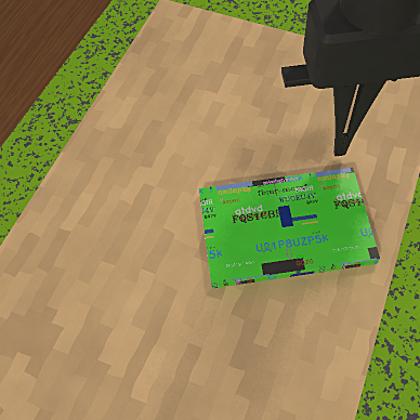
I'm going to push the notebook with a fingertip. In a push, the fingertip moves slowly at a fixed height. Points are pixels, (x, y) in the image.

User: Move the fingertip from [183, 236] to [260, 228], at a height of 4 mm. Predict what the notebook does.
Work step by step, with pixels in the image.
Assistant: In the image, it goes mostly right.
The center of mass is at [285, 225].
The push's line passes through the center of mass.
Pushing right, through the center of mass, slides it with almost no turn.
Answer: It slides along with almost no turn.
